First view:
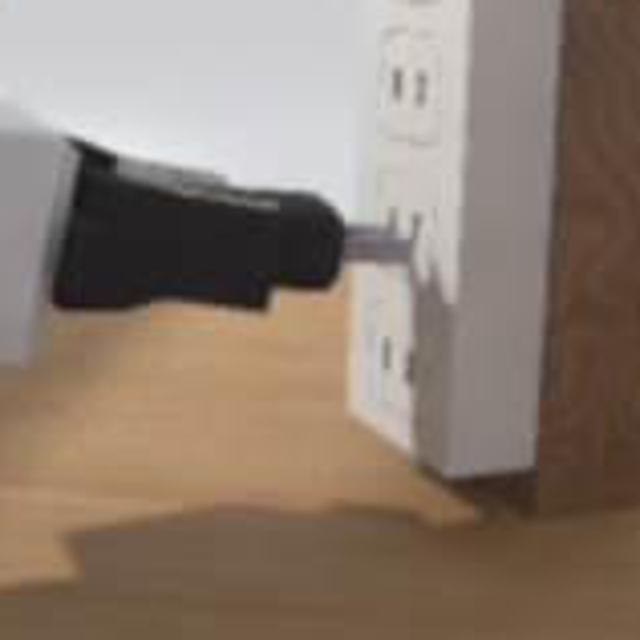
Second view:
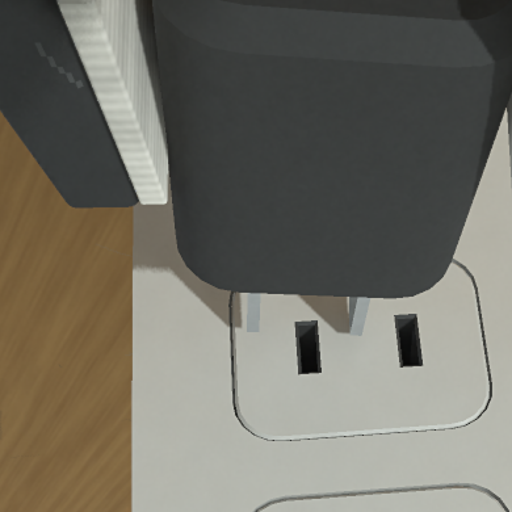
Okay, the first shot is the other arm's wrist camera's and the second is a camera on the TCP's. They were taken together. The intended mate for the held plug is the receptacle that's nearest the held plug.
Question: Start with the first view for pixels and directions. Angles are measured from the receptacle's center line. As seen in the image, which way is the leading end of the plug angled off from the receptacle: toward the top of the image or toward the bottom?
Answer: bottom
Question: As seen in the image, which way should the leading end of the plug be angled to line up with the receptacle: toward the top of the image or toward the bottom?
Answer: top
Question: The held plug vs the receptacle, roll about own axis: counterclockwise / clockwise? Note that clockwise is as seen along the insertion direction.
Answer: clockwise
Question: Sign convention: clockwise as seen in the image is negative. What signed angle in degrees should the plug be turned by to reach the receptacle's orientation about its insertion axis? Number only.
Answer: 3
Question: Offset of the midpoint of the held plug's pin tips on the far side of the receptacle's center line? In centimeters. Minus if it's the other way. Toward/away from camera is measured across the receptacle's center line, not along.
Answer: -0.58
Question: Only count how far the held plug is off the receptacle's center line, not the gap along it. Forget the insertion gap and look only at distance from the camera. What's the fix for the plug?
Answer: Move it away from the camera.
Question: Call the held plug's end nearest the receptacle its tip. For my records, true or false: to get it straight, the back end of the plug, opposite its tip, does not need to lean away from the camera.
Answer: True
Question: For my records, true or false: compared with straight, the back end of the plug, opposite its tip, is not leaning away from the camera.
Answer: False
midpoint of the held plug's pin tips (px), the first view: (405, 245)
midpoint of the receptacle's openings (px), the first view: (403, 226)
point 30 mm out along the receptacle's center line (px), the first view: (284, 230)
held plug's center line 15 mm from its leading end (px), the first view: (344, 242)
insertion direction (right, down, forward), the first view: [0.92, -0.07, 0.38]
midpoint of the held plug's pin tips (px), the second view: (304, 312)
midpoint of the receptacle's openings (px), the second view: (358, 343)
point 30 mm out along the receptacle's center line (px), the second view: (359, 185)
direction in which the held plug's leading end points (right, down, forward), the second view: [-0.12, 0.34, 0.93]
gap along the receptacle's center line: 0.24 cm
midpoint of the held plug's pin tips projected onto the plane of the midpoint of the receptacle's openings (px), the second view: (305, 323)
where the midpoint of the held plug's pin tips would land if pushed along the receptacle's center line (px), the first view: (414, 245)
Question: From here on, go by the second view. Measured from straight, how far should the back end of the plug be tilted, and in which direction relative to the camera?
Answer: 4°, away from the camera
